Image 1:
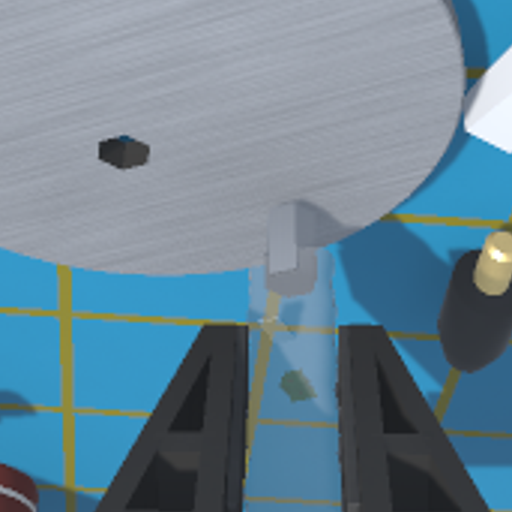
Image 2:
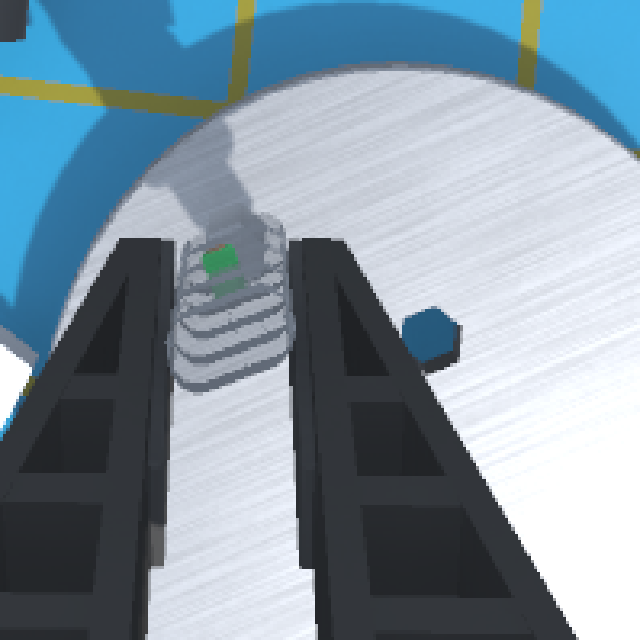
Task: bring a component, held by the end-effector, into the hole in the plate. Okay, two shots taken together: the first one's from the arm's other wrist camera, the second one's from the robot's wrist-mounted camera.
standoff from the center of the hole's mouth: 2 mm
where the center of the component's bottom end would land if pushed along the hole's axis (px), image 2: [234, 229]
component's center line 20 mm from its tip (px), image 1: [292, 349]
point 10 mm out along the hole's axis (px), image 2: [442, 369]
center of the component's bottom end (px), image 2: [234, 233]
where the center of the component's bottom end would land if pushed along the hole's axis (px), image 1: [290, 206]
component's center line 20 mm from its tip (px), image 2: [232, 282]
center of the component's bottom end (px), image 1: [290, 217]
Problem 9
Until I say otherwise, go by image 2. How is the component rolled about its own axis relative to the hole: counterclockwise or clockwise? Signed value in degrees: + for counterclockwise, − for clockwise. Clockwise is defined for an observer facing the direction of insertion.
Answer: -2
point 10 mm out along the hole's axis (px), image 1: [115, 215]
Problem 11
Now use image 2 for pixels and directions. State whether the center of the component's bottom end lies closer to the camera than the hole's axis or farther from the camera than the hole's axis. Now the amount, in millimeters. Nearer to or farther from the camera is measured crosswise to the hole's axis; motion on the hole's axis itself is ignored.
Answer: 17 mm closer
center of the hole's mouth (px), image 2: [430, 340]
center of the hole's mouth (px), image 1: [123, 152]
